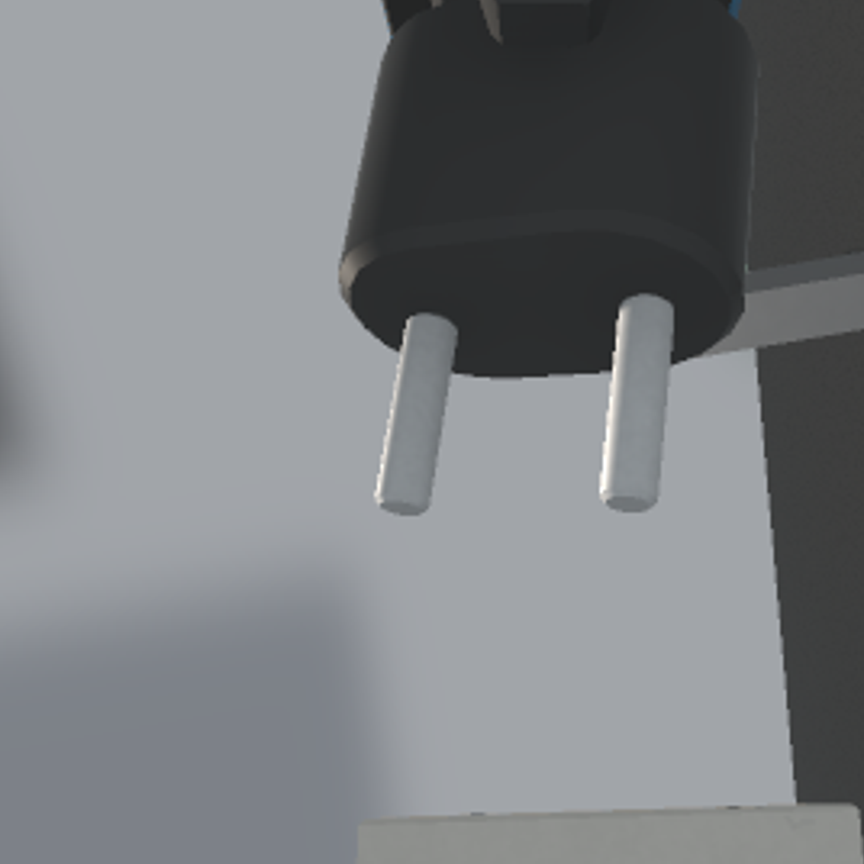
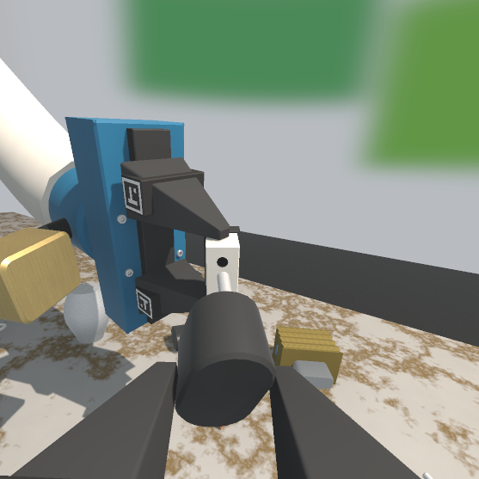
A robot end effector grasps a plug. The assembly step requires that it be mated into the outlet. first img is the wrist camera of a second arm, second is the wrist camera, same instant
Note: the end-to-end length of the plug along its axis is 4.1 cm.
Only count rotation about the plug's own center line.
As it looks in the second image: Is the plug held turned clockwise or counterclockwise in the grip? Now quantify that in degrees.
19.1° clockwise
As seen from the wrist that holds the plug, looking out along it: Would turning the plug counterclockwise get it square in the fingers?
yes
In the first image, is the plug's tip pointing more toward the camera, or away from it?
toward
